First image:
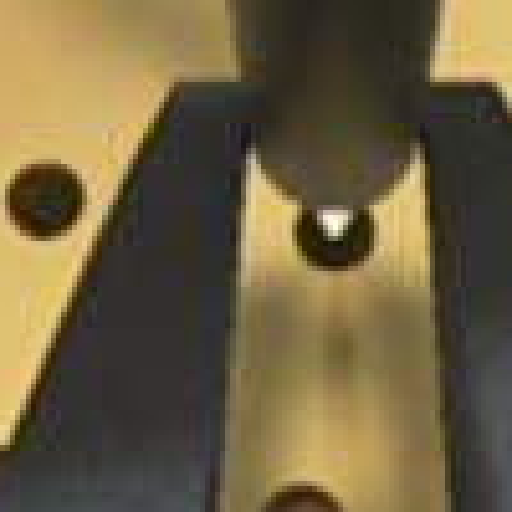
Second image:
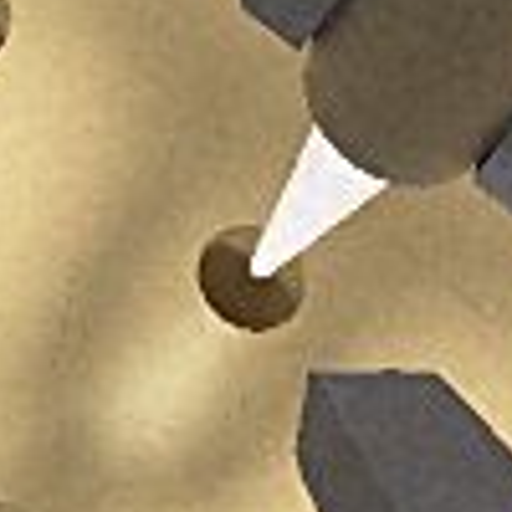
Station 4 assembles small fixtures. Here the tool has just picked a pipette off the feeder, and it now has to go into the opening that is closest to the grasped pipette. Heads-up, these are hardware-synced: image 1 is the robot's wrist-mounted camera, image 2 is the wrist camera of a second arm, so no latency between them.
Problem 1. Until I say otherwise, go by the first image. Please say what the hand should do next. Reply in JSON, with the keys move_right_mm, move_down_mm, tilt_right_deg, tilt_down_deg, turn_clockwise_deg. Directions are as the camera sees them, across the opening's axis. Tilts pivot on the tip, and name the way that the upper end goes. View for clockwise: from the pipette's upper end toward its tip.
{"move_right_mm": 0.0, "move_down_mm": -0.1, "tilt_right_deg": 0, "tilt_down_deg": 0, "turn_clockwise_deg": 0}
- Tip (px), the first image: (334, 227)
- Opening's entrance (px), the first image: (334, 231)
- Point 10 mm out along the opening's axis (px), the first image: (334, 211)
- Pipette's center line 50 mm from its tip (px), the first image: (335, 96)
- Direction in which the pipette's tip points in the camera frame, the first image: [0.01, 0.39, 0.92]
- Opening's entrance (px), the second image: (251, 278)
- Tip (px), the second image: (261, 266)
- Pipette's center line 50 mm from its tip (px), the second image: (448, 30)
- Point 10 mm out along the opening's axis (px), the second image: (283, 239)
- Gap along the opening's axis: 2.8 mm
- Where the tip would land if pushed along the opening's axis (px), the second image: (252, 276)
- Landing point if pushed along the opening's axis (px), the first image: (334, 232)
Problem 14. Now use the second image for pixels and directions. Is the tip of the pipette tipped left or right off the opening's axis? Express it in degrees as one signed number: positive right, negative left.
0
